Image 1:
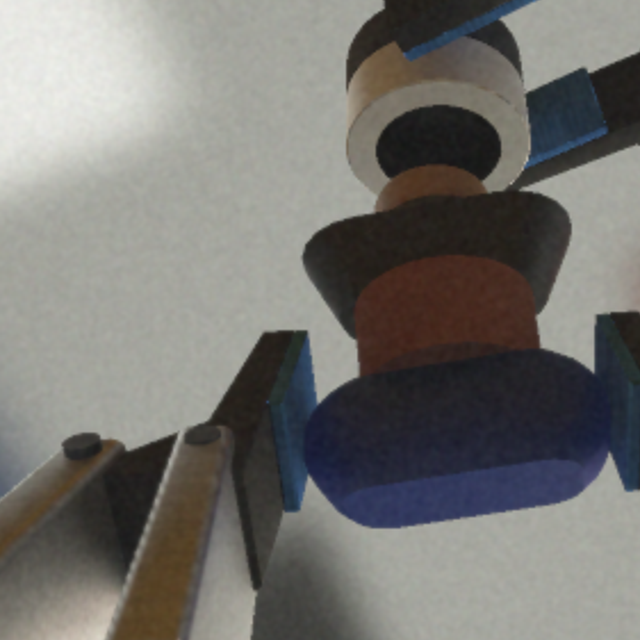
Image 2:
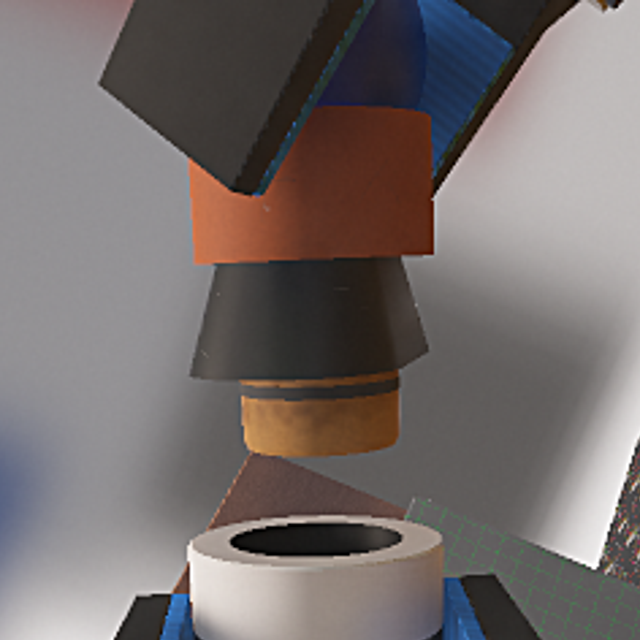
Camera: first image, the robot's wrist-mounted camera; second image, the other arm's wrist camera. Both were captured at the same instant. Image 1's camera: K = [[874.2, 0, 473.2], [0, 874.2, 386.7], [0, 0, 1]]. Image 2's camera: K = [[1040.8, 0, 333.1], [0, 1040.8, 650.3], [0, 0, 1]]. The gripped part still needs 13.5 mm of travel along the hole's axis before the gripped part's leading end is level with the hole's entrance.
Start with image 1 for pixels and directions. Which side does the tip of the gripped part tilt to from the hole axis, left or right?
left

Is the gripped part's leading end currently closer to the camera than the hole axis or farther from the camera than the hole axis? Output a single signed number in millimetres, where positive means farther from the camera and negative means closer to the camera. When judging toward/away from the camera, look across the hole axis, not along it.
-0.6

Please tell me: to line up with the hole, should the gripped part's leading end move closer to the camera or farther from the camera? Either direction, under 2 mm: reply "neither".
neither
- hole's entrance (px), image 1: [438, 152]
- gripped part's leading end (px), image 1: [432, 203]
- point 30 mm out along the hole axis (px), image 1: [446, 273]
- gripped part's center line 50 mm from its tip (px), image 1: [458, 434]
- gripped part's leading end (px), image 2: [322, 443]
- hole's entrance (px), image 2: [316, 538]
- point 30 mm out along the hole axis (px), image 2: [310, 324]
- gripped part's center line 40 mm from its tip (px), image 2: [309, 137]
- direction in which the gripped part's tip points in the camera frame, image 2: [0.04, 0.94, 0.35]
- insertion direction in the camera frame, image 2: [0.02, 0.95, 0.30]
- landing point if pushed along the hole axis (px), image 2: [324, 536]
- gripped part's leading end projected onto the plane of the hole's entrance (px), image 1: [429, 150]
